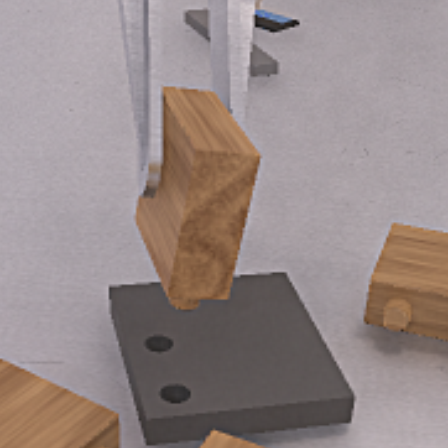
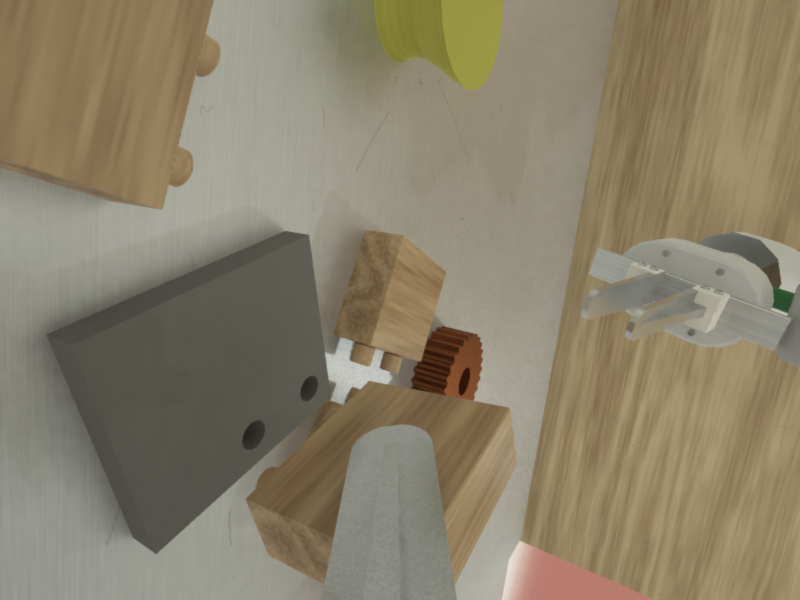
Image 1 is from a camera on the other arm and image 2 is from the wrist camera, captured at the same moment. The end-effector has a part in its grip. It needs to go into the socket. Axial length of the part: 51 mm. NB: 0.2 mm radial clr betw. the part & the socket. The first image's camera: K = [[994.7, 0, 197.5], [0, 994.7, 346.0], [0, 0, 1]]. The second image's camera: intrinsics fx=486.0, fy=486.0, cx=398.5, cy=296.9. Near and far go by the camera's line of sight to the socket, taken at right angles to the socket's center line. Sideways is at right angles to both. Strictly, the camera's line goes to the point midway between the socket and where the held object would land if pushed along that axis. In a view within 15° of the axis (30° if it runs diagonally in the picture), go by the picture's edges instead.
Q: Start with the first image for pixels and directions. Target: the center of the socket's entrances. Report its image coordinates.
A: (166, 367)
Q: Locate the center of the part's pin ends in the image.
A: (173, 281)
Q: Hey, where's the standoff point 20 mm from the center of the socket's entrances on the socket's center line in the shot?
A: (168, 311)
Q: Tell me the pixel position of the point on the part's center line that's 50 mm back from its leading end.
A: (205, 121)
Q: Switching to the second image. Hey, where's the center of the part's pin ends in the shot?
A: (301, 450)
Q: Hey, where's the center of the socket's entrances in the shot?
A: (283, 410)
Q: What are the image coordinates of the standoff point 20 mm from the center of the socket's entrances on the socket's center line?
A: (333, 430)
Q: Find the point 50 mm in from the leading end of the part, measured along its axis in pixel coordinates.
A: (470, 505)
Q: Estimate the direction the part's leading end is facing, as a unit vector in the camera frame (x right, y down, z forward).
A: [-0.83, -0.06, 0.56]
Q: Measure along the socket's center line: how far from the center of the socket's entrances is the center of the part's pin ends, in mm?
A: 21 mm
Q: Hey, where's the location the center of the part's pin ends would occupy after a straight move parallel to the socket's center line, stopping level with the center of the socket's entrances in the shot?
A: (246, 426)
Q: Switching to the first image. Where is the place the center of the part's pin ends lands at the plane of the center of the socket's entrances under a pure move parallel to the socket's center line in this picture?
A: (172, 339)
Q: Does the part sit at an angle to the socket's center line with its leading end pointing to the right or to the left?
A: Left
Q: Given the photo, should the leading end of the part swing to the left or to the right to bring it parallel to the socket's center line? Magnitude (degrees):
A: Right, 8 degrees
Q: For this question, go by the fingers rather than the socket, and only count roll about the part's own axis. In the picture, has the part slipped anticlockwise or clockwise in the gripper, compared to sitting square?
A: anticlockwise
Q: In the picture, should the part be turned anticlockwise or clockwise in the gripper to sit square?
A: clockwise
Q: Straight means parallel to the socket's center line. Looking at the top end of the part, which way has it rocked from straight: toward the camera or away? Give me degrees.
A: Away from the camera, 3°
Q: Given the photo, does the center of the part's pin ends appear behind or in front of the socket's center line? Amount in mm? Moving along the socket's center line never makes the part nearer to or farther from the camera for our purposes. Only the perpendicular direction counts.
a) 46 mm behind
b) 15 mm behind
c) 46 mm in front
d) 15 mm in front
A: b
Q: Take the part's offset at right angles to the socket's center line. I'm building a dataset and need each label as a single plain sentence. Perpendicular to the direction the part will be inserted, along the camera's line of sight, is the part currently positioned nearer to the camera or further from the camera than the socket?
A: It is positioned further from the camera.
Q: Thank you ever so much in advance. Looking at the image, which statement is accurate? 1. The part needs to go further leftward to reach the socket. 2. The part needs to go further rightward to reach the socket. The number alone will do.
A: 1
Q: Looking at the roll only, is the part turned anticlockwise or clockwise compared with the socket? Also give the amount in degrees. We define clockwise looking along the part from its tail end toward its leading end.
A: Anticlockwise, 1 degree
